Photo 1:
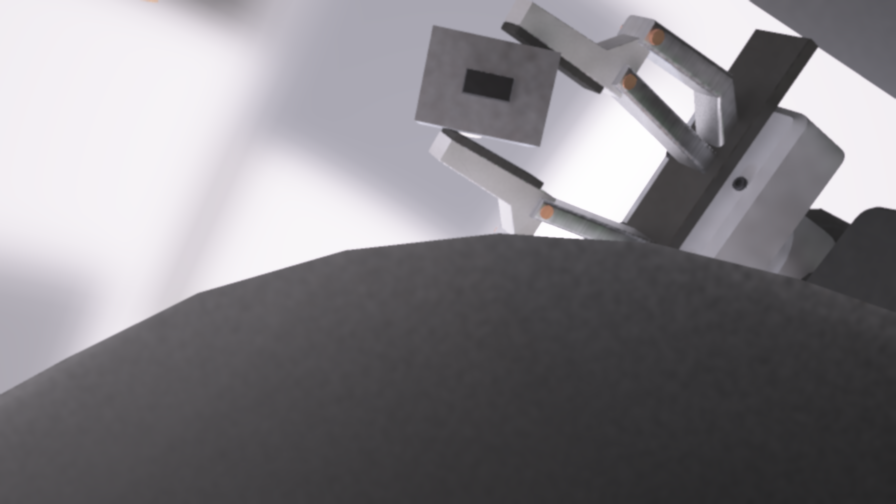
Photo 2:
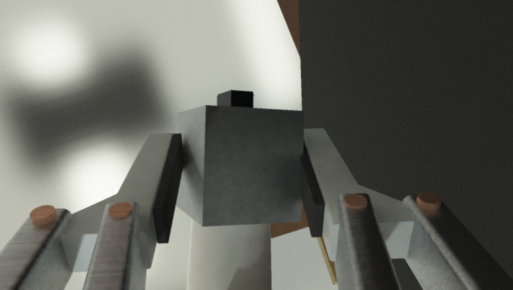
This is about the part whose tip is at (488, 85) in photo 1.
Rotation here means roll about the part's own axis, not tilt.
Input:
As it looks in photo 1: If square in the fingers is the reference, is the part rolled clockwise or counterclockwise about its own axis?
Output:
counterclockwise
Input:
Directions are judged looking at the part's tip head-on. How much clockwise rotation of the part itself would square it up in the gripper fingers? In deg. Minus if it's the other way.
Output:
19
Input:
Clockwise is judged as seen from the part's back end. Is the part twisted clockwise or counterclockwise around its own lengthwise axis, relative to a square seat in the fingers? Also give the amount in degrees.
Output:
clockwise, 19 deg
